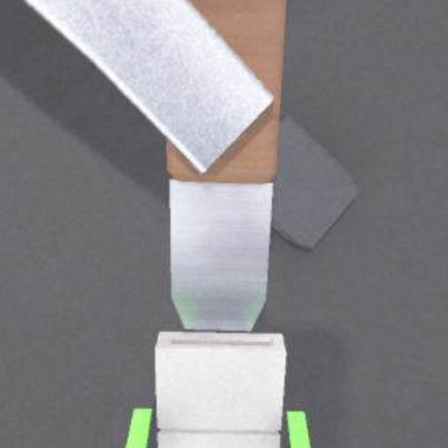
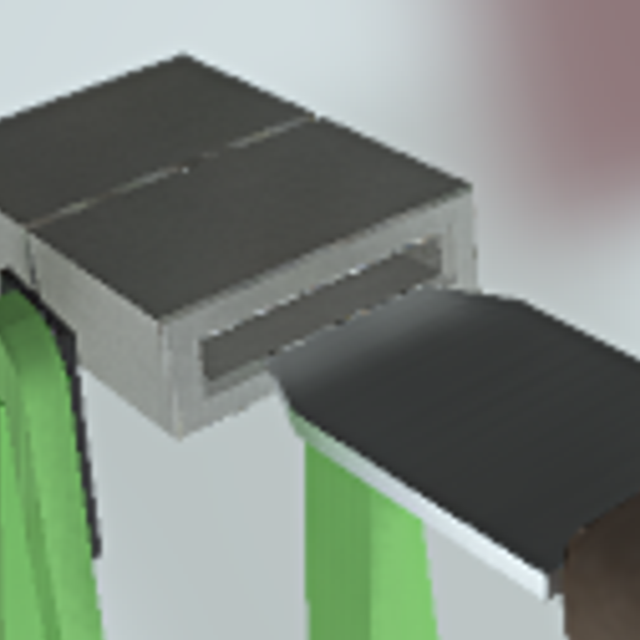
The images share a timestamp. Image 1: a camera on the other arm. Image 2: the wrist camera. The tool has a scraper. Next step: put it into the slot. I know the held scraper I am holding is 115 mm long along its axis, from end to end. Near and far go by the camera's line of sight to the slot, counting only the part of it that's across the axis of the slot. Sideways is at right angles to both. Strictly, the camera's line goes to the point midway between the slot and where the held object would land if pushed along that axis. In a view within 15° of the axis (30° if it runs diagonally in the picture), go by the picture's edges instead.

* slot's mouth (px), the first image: [220, 340]
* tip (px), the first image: [218, 329]
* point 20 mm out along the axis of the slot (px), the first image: [222, 259]
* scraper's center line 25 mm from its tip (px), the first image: [220, 223]
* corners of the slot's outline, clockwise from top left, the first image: [172, 336], [269, 338], [270, 344], [171, 342]
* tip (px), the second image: [347, 326]
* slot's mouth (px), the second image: [332, 309]
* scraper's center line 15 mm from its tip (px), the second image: [474, 399]
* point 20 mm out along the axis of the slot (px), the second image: [499, 406]
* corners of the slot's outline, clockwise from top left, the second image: [204, 345], [445, 237], [448, 277], [211, 387]
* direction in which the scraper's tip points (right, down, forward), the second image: [-0.72, -0.37, 0.58]
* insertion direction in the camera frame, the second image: [-0.72, -0.37, 0.59]
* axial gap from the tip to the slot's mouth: 3 mm
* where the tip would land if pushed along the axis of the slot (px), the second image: [324, 312]
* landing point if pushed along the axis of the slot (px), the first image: [217, 340]
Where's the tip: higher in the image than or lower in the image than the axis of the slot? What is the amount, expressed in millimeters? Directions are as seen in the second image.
1 mm lower
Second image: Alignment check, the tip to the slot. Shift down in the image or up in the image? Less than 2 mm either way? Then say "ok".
ok
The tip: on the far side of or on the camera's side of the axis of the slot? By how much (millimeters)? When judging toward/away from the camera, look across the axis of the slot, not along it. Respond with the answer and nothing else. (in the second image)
1 mm to the camera's side
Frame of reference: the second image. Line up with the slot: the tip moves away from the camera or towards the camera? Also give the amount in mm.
1 mm away
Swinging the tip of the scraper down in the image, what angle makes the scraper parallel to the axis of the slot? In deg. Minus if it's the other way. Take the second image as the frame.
0
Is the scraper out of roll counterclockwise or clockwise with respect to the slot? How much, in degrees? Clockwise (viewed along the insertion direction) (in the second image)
0 degrees
